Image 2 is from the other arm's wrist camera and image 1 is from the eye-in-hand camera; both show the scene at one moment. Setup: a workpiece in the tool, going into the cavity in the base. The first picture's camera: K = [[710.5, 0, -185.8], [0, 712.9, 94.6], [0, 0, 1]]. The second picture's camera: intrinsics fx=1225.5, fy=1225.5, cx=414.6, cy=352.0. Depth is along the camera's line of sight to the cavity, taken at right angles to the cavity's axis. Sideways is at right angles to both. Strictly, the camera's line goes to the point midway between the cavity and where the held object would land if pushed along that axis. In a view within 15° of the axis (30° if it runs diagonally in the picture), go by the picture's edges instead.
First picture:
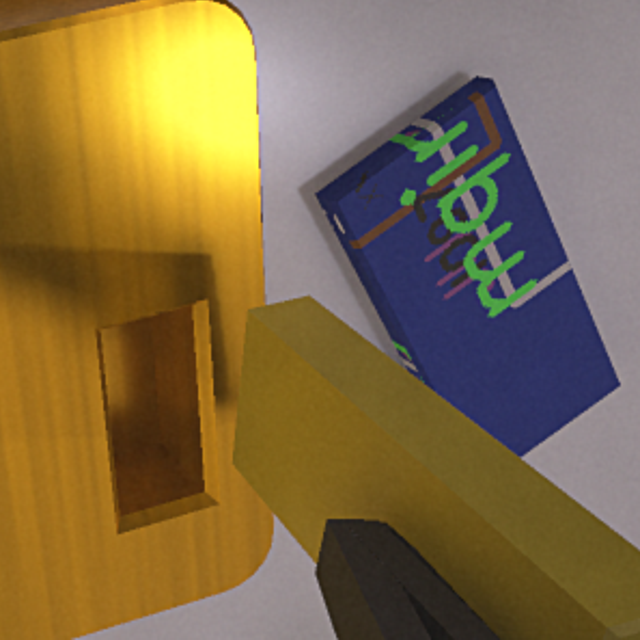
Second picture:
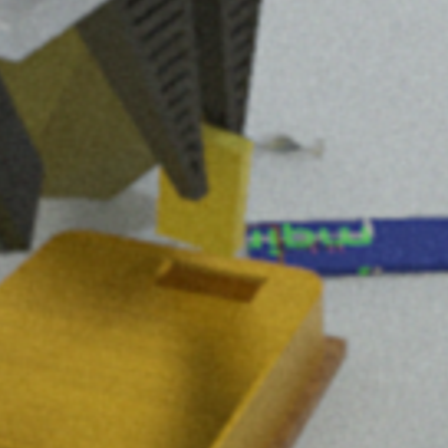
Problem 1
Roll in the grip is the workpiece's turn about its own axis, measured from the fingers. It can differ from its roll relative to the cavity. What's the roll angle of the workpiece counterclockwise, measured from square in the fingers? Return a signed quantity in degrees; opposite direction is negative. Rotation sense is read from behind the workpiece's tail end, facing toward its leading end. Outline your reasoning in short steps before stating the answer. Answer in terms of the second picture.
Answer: Across its leading end, its midline runs from (161, 229) to (237, 254)
Square in the fingers, that would run from (164, 226) to (234, 257)
So it's rolled about 9° counterclockwise
=> 9

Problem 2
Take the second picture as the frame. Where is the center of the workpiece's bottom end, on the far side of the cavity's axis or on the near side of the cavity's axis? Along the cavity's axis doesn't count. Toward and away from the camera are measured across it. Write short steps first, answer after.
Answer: The second picture: leading end at (199, 241), cavity at (208, 280)
The first picture: leading end at (265, 380), cavity at (161, 420)
Let g be the gap along the axis, d the offset away from the second picture's camera, and s the offset to the right in the second picture
s ≈ -1.4 mm
In the second picture it looks 8.3 mm out along the axis: 0.85 g + 0.52 d = 8.3
In the first picture it looks 9.2 mm across the axis (right is positive): 0.99 d - 0.11 s = 9.2
Solving: g = 4.2 mm, d = 9.1 mm
=> far side

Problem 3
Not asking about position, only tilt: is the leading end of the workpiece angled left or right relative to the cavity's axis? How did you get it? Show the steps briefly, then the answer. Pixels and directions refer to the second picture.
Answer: Leading end at (199, 241)
20 mm back along its center line: (205, 159)
If it were straight, that would be at (193, 155)
The difference has a component of 11.7 px right
At about 5.01 px/mm, that's 11.7 / 5.01 = 2.3 mm
Its tail end leans asin(2.3 / 20) = 7° that way, so its leading end points left
=> left

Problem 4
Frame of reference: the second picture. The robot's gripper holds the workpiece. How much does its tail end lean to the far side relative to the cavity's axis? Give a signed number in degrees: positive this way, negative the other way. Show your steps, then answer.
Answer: Leading end at (199, 241)
20 mm back along its center line: (205, 159)
If it were straight, that would be at (193, 155)
The difference has a component of 3.5 px to the near side
At about 2.17 px/mm, that's 3.5 / 2.17 = 1.6 mm
Its tail end leans asin(1.6 / 20) = 5° that way, so its leading end points to the far side
=> -5

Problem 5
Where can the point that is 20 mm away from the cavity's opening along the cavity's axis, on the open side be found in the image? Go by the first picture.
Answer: (342, 614)

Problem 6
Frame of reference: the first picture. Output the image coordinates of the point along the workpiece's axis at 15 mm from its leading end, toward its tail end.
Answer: (425, 537)

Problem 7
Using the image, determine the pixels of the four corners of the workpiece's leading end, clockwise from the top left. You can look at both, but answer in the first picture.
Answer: (244, 306), (305, 292), (284, 446), (229, 460)

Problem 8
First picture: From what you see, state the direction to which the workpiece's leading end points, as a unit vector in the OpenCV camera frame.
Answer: [-0.15, -0.35, 0.93]

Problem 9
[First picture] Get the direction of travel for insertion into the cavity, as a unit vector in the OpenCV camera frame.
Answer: [-0.14, -0.21, 0.97]

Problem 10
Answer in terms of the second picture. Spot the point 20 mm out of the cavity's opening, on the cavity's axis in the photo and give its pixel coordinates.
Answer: (203, 194)

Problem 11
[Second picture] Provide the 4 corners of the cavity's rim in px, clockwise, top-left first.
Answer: (170, 261), (263, 279), (247, 301), (151, 282)

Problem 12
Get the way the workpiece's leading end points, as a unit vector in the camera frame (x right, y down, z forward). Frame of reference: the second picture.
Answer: [-0.17, 0.78, 0.61]

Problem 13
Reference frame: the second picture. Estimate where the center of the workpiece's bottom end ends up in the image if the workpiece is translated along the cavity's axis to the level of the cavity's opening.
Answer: (200, 259)

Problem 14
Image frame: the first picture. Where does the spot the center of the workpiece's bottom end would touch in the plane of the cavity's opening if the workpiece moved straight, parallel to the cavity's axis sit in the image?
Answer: (231, 353)
